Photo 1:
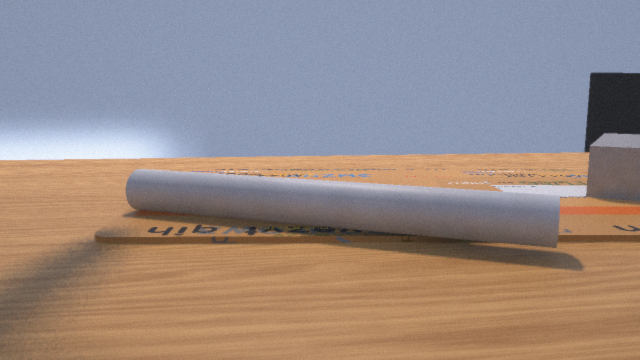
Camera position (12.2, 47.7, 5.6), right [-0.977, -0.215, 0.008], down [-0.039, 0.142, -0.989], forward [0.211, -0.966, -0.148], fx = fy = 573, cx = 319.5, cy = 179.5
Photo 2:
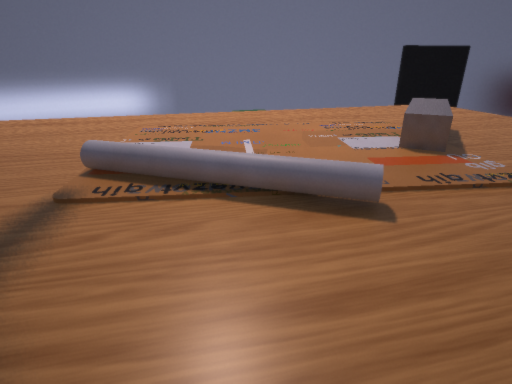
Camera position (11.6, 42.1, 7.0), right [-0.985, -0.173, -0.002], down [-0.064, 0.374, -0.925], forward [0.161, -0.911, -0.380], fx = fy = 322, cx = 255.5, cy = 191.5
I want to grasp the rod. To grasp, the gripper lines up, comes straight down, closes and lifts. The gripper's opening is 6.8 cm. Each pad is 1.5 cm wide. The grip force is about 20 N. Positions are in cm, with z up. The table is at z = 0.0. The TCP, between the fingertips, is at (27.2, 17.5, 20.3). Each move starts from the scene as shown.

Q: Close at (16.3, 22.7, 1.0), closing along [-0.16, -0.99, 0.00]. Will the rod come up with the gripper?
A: Yes.

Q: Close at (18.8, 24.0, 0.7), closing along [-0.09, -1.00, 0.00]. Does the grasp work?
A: Yes.

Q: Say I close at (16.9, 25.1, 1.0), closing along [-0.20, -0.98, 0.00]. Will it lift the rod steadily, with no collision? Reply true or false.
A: true

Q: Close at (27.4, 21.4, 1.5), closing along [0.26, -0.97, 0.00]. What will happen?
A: It slips out as the fingers close.

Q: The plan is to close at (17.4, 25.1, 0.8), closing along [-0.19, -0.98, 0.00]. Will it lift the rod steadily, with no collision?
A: Yes

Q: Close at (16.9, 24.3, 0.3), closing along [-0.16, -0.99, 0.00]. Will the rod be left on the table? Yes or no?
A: No

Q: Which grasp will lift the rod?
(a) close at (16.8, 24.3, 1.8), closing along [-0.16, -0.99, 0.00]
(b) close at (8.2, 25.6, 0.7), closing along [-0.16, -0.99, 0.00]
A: (b)
